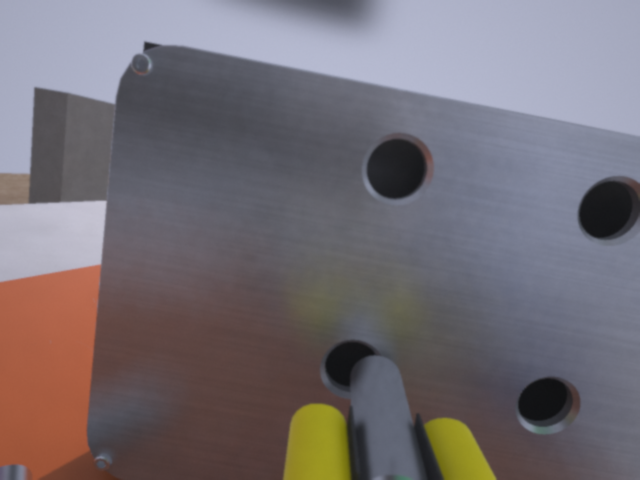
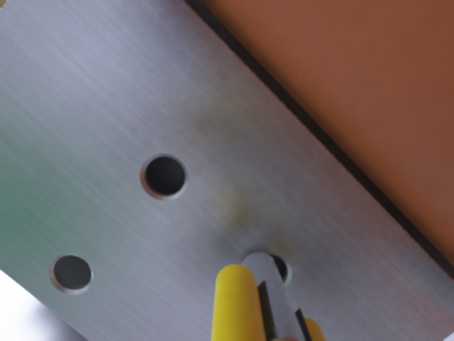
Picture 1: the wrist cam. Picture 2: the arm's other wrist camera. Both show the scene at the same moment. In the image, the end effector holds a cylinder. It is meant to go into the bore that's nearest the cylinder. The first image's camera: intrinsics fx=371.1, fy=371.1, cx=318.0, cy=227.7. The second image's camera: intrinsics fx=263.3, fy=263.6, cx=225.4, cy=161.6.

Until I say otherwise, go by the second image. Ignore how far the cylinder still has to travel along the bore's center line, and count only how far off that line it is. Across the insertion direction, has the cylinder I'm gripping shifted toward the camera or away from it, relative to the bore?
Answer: It has shifted toward the camera.
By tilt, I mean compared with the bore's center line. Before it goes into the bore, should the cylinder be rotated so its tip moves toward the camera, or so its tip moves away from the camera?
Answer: It should be rotated so its tip moves away from the camera.
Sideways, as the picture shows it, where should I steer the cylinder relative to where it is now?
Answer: Further right
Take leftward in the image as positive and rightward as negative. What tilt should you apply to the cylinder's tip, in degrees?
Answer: -3°
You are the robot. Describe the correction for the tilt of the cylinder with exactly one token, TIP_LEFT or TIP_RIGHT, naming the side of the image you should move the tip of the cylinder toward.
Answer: TIP_RIGHT
